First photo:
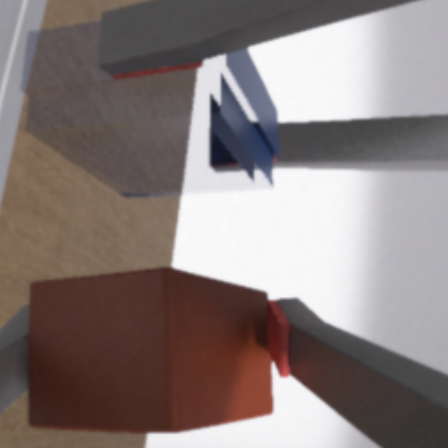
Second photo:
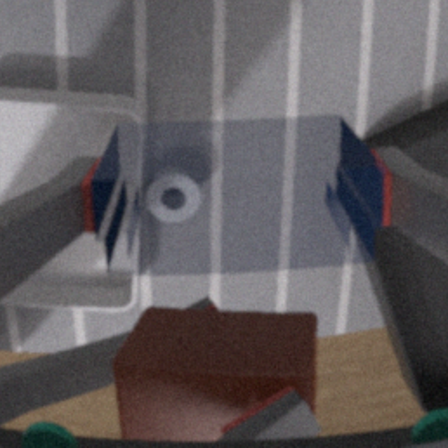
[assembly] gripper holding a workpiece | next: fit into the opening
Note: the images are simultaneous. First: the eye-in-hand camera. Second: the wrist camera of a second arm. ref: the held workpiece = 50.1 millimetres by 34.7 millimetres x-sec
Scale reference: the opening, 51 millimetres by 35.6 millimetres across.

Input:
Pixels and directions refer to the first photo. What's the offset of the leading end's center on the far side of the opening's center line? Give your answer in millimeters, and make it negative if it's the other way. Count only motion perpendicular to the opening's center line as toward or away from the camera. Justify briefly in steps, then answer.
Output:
The first photo: leading end at (158,288), opening at (163,164)
The second photo: leading end at (220,337), opening at (236,233)
Let g be the gap along the axis, d the offset away from the first photo's camera, and s the offset to the right in the first photo
s ≈ -0.1 mm
In the first photo it looks 28.0 mm out along the axis: 0.96 g + 0.29 d = 28.0
In the second photo it looks -5.1 mm across the axis (right is positive): 0.93 d + 0.37 s = -5.1
Solving: g = 30.8 mm, d = -5.4 mm
Answer: -5.4

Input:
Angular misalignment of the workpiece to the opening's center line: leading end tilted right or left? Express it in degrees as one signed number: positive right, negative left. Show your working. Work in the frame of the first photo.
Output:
Leading end at (158,288)
30 mm back along its center line: (161,421)
If it were straight, that would be at (151,421)
The difference has a component of 9.4 px right
At about 4.62 px/mm, that's 9.4 / 4.62 = 2.0 mm
Its tail end leans asin(2.0 / 30) = 4° that way, so its leading end points left
Answer: -4

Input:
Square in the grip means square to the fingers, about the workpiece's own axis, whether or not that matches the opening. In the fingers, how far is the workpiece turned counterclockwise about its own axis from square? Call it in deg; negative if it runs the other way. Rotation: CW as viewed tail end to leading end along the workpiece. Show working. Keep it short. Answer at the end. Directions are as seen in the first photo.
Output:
Across its leading end, its midline runs from (97,294) to (225,280)
Square in the fingers, that would run from (83,289) to (232,285)
So it's rolled about 30° counterclockwise
Answer: 30

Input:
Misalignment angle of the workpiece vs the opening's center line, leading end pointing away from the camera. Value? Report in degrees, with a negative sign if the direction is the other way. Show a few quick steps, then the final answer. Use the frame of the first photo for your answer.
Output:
If it were straight, the workpiece would be seen about 84° from end-on
It's seen about 82° from end-on
Its tail end leans 84 - 82 = 2° towards the camera, so its leading end points away from the camera
Answer: 2

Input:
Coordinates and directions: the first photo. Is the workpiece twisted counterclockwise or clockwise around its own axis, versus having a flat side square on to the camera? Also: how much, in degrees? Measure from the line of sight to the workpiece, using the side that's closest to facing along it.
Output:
30° counterclockwise

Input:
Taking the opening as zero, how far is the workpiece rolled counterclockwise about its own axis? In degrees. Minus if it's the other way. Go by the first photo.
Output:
11

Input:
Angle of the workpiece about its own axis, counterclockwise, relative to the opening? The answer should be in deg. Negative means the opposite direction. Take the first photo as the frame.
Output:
11
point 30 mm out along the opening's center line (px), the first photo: (158,286)
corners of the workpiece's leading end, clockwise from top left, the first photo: (29,281), (170,266), (267,290), (149,303)
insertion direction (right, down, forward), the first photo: [0.05, -0.92, 0.40]
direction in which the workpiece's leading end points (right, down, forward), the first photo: [-0.01, -0.91, 0.42]
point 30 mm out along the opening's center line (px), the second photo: (239,330)
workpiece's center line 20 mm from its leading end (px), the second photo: (223,396)
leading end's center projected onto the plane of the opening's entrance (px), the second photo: (216,236)
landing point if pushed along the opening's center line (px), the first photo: (163,157)
